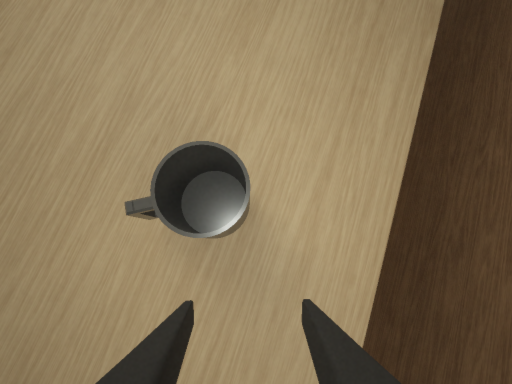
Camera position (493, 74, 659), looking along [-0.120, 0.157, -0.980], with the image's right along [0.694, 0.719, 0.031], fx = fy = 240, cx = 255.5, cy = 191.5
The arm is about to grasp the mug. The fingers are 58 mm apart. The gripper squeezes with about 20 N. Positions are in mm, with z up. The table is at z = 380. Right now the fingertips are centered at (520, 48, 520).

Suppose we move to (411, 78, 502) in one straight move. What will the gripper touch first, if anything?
Nothing

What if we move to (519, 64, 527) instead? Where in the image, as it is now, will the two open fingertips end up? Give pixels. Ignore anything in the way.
(213, 291) and (324, 290)

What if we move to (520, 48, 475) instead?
(207, 293) and (288, 292)

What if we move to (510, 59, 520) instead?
(197, 281) and (303, 281)

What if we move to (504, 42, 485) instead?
(183, 285) and (268, 285)

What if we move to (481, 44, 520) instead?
(141, 263) and (246, 262)

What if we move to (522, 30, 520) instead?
(171, 341) and (282, 339)

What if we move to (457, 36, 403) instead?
(170, 240) and (226, 240)
